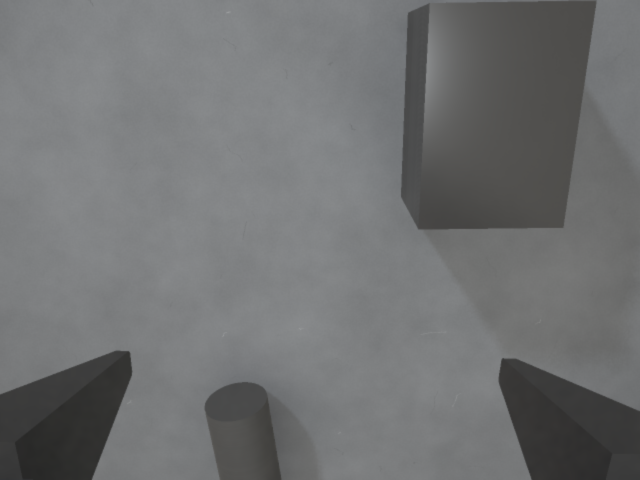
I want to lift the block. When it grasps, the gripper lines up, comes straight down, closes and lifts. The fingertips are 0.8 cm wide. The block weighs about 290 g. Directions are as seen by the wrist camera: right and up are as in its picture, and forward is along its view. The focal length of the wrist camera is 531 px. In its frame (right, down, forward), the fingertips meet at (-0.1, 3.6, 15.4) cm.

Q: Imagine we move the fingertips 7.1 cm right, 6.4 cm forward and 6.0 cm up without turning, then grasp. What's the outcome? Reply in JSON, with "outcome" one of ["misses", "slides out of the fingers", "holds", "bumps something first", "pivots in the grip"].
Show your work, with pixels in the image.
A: Open fingertips: (360, 179) and (621, 184)
Their height above the table: 6.4 cm
Way in: clear.
Between the pads: nothing. They close 0.8 cm short of it.
Answer: {"outcome": "misses"}
